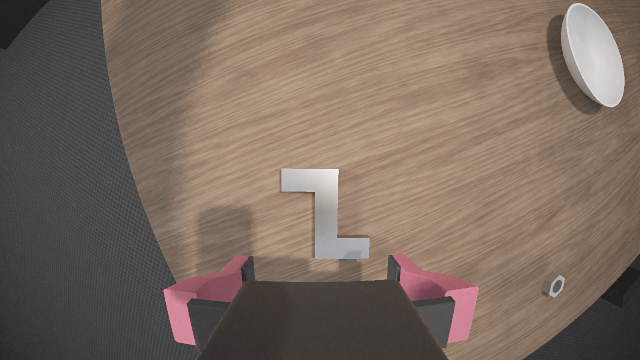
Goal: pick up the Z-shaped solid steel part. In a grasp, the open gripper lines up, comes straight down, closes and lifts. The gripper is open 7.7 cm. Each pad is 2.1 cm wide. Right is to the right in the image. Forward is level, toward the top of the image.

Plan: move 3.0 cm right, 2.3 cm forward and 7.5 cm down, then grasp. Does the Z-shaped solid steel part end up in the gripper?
Yes
